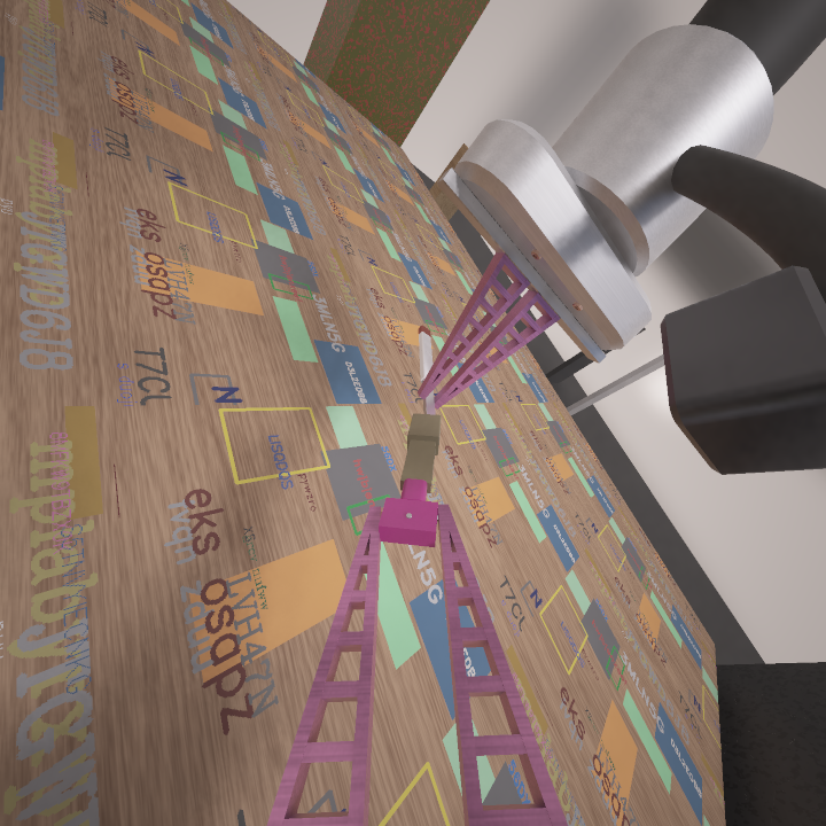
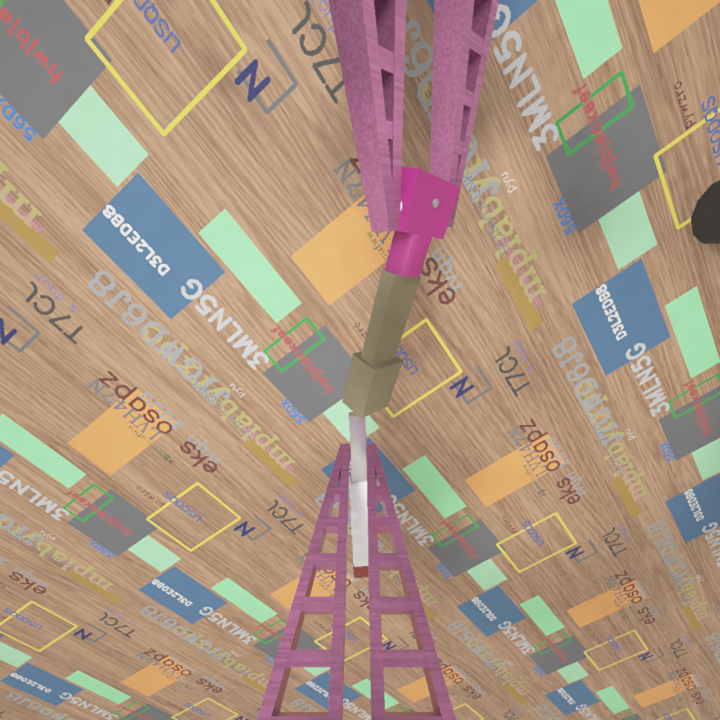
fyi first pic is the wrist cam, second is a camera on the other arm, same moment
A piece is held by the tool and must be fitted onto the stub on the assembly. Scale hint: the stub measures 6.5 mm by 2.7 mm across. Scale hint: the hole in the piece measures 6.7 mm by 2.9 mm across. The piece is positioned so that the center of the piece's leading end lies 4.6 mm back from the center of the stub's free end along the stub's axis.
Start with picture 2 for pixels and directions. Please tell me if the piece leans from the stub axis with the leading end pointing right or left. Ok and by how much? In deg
13° left
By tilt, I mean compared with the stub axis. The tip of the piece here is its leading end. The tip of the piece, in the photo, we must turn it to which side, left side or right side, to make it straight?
right
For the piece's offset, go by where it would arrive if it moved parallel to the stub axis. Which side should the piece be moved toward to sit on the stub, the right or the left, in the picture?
left
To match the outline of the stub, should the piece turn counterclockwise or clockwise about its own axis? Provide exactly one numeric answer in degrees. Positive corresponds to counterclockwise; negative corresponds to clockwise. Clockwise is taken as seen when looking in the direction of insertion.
-38
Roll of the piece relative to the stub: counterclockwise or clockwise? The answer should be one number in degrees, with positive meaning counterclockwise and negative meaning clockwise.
38
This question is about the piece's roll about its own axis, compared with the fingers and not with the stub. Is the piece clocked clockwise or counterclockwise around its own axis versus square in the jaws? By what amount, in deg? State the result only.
1° clockwise
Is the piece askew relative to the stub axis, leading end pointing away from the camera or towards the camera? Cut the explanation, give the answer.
Away
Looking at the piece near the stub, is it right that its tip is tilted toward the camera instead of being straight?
No
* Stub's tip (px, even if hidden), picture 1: (430, 420)
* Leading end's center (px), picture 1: (426, 422)
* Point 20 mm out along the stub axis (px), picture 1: (431, 448)
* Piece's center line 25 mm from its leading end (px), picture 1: (421, 451)
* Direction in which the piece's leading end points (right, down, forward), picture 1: [0.13, -0.49, 0.86]
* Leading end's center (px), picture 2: (365, 404)
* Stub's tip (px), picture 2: (357, 413)
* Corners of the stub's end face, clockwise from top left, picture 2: (348, 412), (365, 411), (366, 415), (348, 416)
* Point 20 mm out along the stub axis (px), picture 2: (355, 365)
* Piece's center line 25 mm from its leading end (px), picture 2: (382, 343)
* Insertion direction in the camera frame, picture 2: [0.02, 0.90, 0.43]
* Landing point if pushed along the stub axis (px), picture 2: (365, 414)
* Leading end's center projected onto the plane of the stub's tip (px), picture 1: (426, 416)
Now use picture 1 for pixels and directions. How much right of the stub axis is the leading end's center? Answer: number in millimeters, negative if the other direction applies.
-1.8
